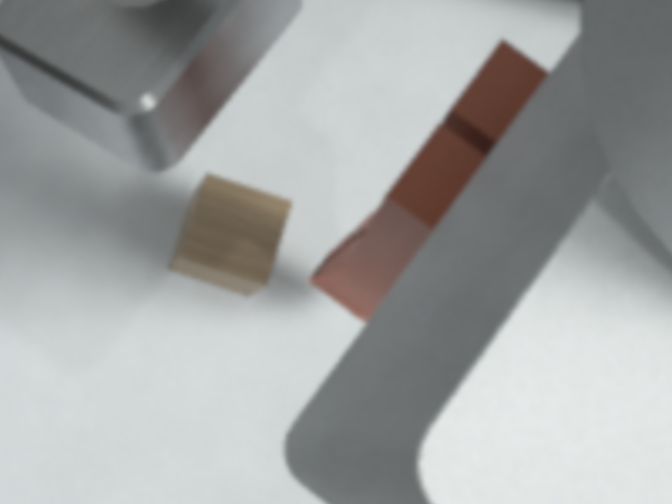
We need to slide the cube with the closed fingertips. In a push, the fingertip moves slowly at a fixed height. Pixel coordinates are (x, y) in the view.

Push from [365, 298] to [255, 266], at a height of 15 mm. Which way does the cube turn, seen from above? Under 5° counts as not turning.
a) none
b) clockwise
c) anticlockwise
b

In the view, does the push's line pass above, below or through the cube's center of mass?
Below it

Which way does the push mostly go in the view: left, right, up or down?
left
